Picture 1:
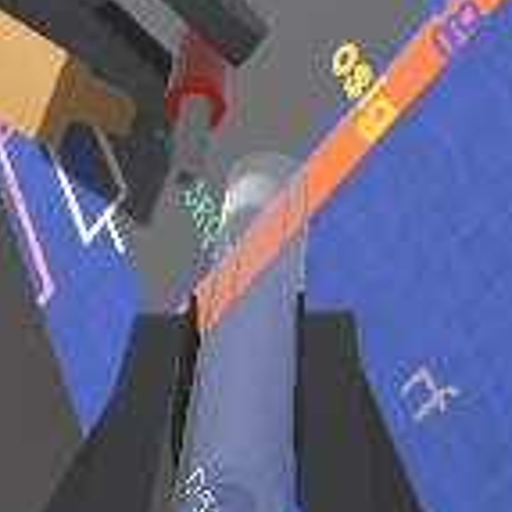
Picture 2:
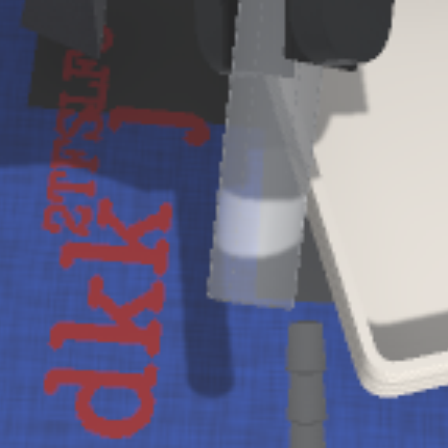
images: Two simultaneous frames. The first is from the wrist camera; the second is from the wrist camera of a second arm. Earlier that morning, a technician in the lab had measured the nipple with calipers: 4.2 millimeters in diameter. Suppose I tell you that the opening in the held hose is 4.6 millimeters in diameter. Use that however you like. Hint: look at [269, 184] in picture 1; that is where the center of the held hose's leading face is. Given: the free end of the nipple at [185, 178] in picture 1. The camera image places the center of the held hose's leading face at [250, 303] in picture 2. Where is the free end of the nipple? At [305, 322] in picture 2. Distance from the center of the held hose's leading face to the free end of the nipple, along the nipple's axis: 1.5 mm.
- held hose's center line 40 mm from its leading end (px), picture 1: [238, 434]
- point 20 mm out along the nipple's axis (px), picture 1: [172, 264]
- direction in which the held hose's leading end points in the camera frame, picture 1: [0.02, -0.52, 0.85]
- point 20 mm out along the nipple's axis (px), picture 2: [302, 117]
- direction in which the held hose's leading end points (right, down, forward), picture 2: [-0.13, 0.97, 0.18]
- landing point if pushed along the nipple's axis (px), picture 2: [250, 317]
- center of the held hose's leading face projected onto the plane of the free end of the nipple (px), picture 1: [269, 178]
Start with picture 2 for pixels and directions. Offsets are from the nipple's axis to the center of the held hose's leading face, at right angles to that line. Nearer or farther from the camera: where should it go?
nearer
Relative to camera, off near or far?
Far
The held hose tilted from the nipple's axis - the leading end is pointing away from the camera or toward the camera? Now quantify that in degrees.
toward, 1 degree
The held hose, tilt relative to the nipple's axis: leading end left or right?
left
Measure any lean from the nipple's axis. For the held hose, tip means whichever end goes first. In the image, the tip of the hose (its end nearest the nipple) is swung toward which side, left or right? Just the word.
left
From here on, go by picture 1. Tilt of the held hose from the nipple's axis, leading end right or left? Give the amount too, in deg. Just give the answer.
right, 3 degrees
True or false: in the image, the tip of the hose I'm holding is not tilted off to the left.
True
